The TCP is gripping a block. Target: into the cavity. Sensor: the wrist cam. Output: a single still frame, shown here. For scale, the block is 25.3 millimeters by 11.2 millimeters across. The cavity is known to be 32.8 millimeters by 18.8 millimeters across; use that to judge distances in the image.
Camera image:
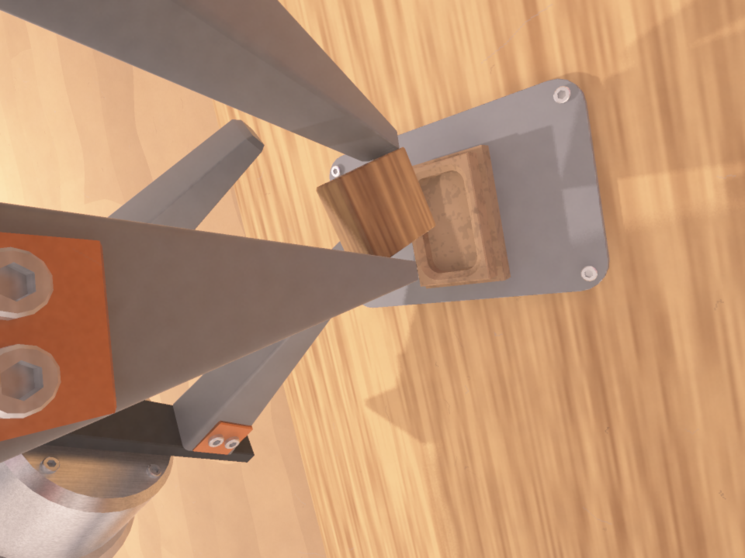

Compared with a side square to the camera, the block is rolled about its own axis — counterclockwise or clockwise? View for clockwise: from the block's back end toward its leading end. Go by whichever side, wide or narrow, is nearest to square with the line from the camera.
clockwise

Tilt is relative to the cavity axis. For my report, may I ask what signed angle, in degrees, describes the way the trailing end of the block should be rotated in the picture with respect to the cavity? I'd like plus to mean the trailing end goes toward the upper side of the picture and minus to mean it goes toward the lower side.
+17°

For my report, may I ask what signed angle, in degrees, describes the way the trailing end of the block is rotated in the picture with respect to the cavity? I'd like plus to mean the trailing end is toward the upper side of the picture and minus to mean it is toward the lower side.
-17°

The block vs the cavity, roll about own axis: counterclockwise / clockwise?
counterclockwise

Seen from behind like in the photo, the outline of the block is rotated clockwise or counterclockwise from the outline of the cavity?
counterclockwise

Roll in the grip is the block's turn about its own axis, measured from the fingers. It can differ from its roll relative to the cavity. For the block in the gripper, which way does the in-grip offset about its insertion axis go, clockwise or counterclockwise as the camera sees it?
clockwise

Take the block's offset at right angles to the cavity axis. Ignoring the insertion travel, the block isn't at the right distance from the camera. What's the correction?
Bring it closer to the camera.

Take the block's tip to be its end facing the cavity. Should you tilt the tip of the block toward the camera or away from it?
away

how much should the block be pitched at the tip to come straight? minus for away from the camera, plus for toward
-11°
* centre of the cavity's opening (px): (442, 224)
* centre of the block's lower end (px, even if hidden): (409, 190)
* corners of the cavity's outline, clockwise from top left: (408, 181), (458, 167), (476, 269), (427, 275)
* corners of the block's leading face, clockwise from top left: (383, 158), (405, 148), (435, 223), (412, 228)
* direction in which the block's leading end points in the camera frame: [0.65, -0.48, 0.59]
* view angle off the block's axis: 44°
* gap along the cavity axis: 13.8 mm
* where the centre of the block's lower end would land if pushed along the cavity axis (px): (431, 188)
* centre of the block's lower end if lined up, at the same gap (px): (421, 228)
